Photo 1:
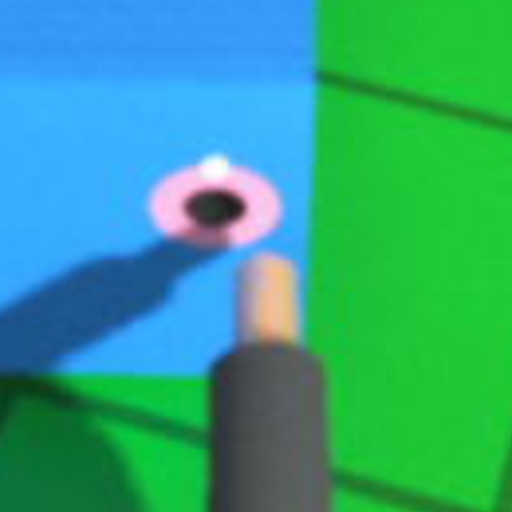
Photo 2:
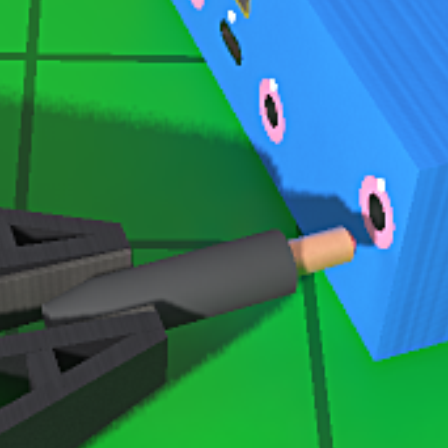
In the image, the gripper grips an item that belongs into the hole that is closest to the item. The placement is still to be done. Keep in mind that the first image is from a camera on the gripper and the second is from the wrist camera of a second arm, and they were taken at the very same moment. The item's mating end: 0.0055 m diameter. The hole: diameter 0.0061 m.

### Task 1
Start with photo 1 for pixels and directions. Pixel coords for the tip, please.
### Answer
(263, 267)

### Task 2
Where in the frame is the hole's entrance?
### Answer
(215, 207)

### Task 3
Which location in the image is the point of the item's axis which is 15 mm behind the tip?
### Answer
(267, 416)

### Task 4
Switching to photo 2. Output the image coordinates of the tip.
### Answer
(350, 242)

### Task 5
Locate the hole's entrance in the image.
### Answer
(376, 212)

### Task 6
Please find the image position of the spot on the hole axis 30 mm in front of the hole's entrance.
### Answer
(192, 257)

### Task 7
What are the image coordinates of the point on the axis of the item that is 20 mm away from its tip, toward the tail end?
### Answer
(226, 277)

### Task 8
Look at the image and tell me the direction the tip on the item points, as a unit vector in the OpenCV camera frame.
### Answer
[0.92, -0.28, 0.29]

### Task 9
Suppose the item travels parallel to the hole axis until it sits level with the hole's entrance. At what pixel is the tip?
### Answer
(388, 233)

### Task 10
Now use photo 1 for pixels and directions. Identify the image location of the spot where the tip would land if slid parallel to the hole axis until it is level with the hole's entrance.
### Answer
(263, 209)

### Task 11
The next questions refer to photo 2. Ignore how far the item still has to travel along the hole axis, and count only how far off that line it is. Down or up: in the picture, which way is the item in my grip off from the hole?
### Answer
down

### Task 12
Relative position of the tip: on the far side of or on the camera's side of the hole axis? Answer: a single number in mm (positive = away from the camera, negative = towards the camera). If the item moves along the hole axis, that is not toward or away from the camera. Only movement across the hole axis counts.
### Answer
-2.7

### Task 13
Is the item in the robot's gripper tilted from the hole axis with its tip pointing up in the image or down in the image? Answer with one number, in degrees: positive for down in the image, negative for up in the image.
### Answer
-1

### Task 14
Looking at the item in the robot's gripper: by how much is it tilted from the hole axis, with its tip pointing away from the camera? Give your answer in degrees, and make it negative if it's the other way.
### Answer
1
